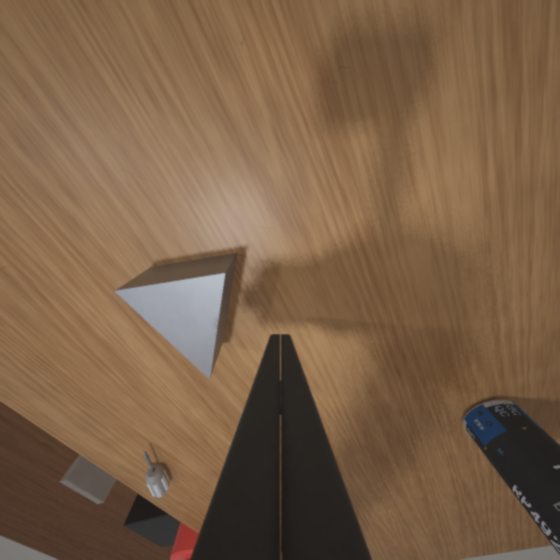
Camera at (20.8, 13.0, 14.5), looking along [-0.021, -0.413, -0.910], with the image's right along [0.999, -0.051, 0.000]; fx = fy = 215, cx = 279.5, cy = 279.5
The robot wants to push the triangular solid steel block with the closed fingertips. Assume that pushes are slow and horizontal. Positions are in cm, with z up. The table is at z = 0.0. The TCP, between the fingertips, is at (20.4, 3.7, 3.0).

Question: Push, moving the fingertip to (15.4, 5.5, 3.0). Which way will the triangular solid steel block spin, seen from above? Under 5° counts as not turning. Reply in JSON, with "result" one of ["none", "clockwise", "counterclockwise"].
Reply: {"result": "none"}

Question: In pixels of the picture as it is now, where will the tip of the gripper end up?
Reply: (199, 315)

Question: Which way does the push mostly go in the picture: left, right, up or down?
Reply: left

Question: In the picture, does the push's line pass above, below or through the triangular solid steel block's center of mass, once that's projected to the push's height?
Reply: Through it

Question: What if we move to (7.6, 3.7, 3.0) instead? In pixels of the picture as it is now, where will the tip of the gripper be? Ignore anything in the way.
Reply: (92, 343)

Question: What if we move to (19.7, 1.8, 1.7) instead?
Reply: (272, 345)

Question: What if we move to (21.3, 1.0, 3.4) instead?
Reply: (295, 369)
